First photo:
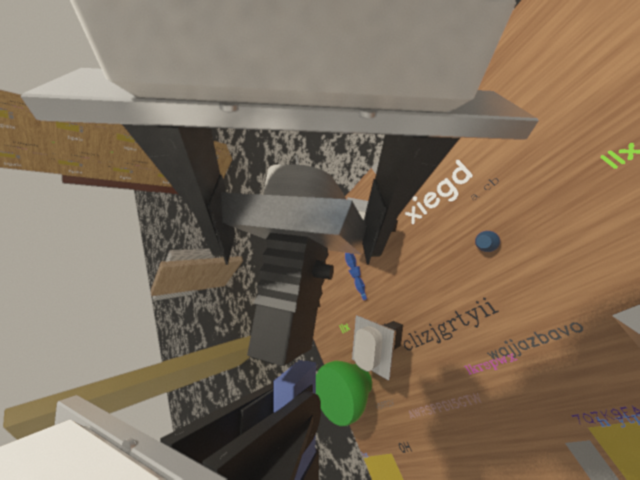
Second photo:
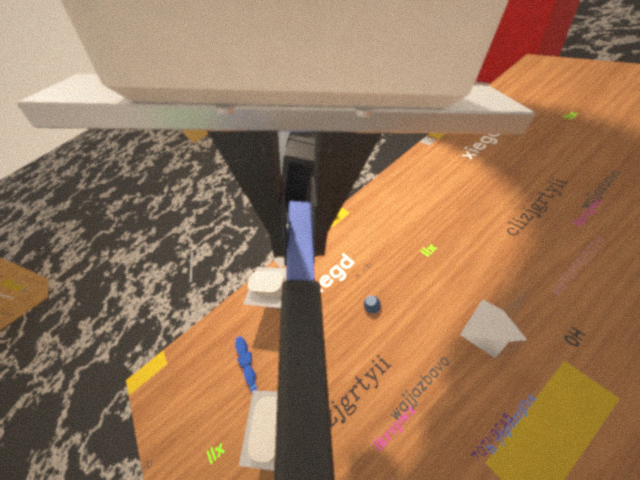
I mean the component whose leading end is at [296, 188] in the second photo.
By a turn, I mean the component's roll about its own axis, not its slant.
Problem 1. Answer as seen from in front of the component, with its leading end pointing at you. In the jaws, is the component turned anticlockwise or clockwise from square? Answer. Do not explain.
Anticlockwise
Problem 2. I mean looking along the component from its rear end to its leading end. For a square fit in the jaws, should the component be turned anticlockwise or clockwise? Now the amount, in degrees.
Anticlockwise, 22 deg
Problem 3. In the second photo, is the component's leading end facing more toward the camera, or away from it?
Toward
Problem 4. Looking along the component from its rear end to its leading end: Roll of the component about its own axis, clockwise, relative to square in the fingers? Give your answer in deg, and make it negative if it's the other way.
22
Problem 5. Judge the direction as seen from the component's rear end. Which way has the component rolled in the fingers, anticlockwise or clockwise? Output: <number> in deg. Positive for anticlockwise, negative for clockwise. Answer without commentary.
-22
